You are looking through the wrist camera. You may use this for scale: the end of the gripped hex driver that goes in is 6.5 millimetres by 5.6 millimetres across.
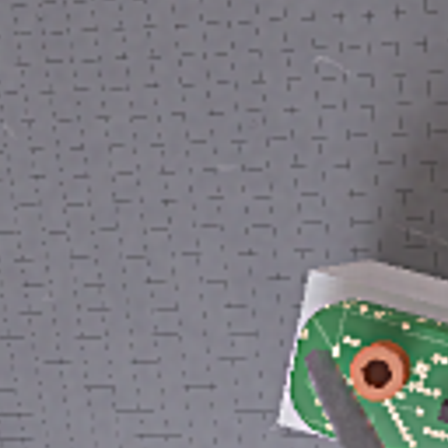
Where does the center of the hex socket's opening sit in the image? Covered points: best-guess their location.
x=377, y=373
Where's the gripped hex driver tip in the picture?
x=318, y=361
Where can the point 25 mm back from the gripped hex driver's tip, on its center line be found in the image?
x=334, y=392
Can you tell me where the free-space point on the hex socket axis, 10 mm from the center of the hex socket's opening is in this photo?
x=367, y=380
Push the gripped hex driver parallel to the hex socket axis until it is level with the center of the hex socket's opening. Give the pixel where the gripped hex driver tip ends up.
x=322, y=359
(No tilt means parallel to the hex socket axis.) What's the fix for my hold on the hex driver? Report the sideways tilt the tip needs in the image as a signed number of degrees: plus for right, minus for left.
21°
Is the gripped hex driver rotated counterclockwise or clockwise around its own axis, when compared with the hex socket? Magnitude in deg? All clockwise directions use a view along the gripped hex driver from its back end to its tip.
Can't tell exactly from this view: somewhere between 13° clockwise and 16° counterclockwise. I'd look again from closer, or from another side.
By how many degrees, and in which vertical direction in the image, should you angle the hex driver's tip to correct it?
6° down
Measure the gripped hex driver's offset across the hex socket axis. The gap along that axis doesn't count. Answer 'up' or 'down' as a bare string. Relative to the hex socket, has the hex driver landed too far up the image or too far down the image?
up
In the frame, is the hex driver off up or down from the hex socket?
up
